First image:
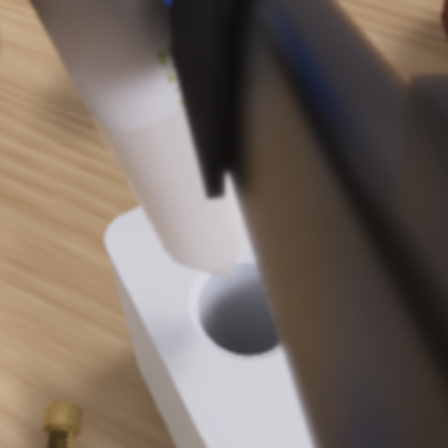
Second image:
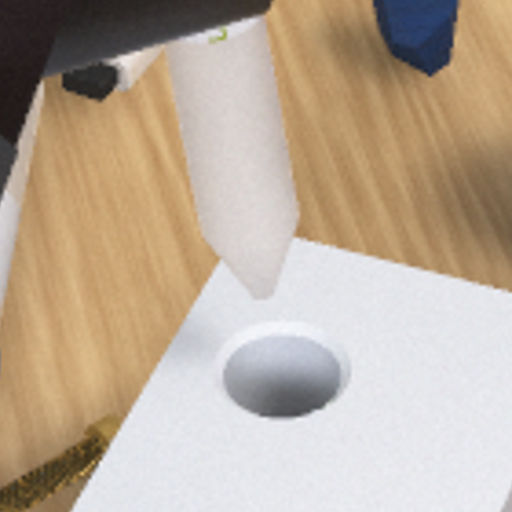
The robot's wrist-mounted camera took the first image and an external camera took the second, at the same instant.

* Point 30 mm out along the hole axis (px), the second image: (281,234)
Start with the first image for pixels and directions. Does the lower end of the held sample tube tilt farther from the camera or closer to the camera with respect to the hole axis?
Farther
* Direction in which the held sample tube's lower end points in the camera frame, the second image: [0.12, 0.83, 0.54]
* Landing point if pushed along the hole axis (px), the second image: (263,358)
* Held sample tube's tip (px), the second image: (262,292)
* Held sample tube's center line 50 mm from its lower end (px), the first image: (145,99)
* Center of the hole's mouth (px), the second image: (282,369)
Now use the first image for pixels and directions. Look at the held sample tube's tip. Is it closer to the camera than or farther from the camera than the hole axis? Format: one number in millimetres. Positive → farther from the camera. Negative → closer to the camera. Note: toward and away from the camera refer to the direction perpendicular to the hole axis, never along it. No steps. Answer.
-1
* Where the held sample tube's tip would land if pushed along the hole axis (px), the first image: (226,306)
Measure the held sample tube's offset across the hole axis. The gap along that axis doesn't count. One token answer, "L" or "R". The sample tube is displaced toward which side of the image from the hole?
L
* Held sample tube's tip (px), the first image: (222,266)
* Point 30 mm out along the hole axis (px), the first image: (240,217)
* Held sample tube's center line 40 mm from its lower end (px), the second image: (224,88)
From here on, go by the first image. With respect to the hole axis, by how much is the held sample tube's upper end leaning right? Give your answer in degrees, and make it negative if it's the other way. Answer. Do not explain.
-10
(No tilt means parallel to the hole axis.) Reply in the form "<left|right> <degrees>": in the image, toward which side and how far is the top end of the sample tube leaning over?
left 10
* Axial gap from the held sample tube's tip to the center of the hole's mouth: 15 mm
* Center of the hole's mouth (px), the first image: (245,303)
